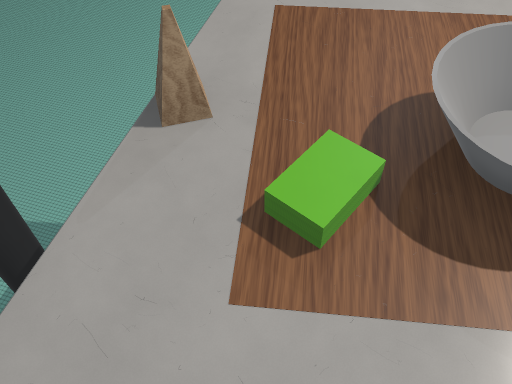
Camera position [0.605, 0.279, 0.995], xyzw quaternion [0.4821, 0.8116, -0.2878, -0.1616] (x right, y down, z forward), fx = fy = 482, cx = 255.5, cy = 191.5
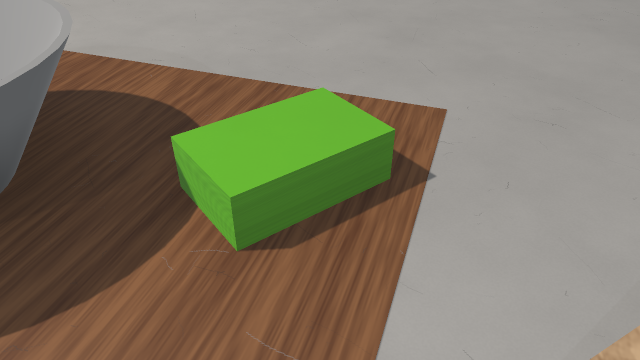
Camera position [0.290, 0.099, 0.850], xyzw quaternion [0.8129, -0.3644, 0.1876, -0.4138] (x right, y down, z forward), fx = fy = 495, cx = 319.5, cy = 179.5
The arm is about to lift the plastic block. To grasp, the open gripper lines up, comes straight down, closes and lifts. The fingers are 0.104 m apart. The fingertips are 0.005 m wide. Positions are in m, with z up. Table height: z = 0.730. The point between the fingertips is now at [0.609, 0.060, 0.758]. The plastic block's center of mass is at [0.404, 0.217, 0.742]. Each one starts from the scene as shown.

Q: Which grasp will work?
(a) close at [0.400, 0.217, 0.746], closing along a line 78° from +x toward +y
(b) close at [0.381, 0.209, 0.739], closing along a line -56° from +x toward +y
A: (a)

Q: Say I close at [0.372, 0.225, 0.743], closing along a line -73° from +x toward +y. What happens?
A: A finger hits the bowl on the way in.

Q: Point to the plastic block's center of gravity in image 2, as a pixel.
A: [285, 158]

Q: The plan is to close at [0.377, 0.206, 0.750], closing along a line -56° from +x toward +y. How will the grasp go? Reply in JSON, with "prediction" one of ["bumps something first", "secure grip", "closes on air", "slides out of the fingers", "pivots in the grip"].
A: {"prediction": "slides out of the fingers"}

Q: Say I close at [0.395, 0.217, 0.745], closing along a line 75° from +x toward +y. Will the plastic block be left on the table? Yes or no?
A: No

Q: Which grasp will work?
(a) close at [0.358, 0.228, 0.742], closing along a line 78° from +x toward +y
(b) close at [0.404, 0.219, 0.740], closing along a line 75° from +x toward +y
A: (b)

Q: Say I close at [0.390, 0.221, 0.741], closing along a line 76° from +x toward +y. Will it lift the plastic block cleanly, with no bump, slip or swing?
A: Yes.

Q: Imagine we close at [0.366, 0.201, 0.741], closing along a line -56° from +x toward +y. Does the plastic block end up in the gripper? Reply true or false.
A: false
